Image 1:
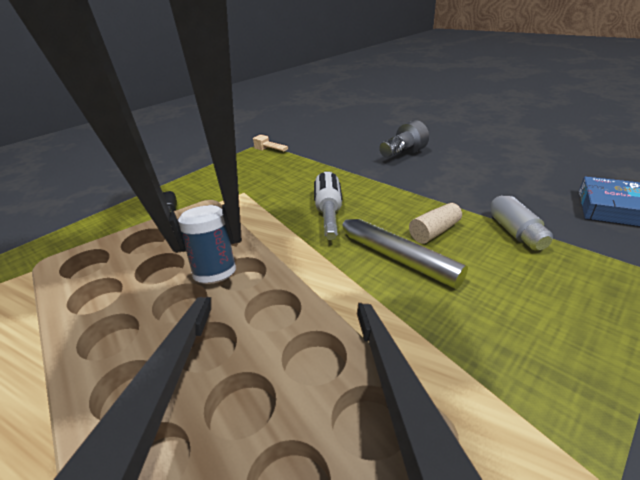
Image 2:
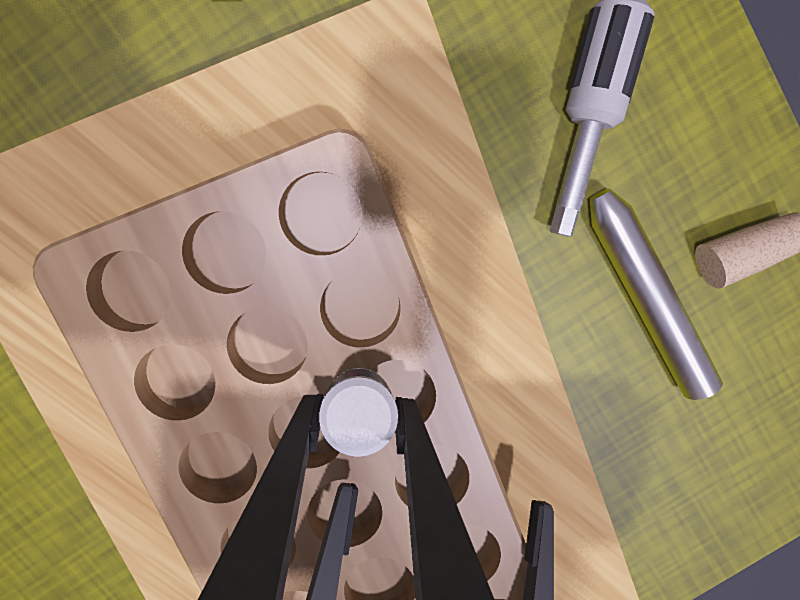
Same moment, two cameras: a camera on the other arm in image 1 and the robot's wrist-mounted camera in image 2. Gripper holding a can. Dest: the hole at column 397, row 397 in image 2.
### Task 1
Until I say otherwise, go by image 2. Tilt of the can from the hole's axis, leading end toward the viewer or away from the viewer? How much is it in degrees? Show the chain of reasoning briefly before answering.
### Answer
Leading end at [358, 400]
30 mm back along its center line: [358, 415]
If it were straight, that would be at [356, 438]
The difference has a component of 22.2 px toward the viewer
At about 3.36 px/mm, that's 22.2 / 3.36 = 6.6 mm
Its rear end leans asin(6.6 / 30) = 13° that way, so its leading end points away from the viewer
Final answer: 13° away
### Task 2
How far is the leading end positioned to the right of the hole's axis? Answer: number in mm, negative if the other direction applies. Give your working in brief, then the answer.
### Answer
Leading end at [358, 400], hole at [397, 397]
Gap along the axis ≈ 2.1 mm
Pushed straight in, it lands at [358, 397]
Its miss has a component of 38.6 px to the left
Scale that way ≈ 2.98 px/mm
Offset = 38.6 / 2.98 = 13.0 mm
Final answer: -13.0
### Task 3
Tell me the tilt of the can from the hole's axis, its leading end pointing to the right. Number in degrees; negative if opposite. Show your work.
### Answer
Leading end at [358, 400]
30 mm back along its center line: [358, 415]
If it were straight, that would be at [356, 438]
The difference has a component of 3.0 px to the right
At about 3.58 px/mm, that's 3.0 / 3.58 = 0.8 mm
Its rear end leans asin(0.8 / 30) = 2° that way, so its leading end points to the left
Final answer: -2
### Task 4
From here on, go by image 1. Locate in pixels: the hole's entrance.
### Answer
[241, 273]
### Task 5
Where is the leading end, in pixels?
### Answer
[215, 275]
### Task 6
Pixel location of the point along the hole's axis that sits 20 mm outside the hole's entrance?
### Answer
[233, 242]
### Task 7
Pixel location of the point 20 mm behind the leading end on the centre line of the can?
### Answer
[207, 239]
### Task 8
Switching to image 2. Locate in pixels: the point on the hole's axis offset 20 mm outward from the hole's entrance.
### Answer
[400, 420]
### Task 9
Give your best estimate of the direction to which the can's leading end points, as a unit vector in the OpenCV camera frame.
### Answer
[-0.07, 0.03, 1.00]
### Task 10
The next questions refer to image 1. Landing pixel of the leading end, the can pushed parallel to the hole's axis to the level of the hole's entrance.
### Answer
[216, 278]
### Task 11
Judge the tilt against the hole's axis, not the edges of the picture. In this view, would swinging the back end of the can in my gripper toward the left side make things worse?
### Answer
No
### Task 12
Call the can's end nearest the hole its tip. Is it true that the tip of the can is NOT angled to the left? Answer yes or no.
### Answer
no
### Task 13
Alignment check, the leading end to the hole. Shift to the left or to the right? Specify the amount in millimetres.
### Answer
12.9 mm right
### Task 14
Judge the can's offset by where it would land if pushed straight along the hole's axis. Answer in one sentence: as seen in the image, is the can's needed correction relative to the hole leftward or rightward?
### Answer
Its needed correction is rightward.
